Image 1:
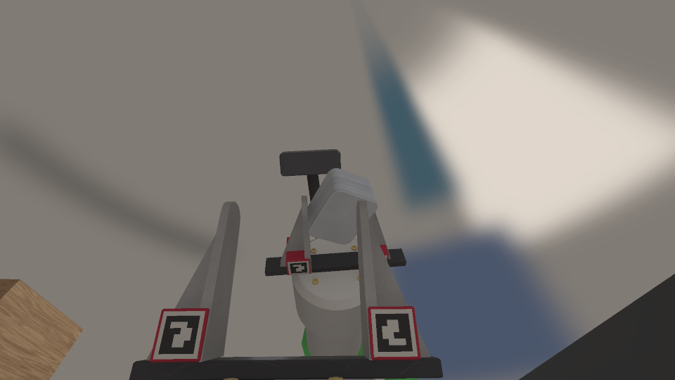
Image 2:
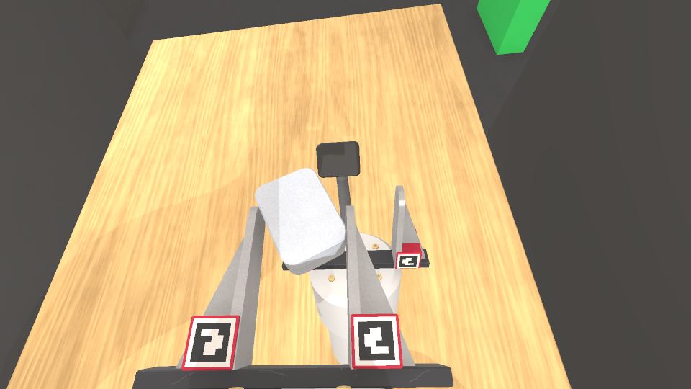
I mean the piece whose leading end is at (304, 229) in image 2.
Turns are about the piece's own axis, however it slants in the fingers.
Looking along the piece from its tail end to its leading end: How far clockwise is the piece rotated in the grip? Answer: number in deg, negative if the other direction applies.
-26.6
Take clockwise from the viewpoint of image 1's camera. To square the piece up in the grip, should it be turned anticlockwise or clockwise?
anticlockwise
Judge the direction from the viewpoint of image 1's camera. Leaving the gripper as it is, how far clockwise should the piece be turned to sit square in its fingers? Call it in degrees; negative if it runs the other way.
-26.6
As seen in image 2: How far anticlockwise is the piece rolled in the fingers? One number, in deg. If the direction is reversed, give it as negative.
26.6
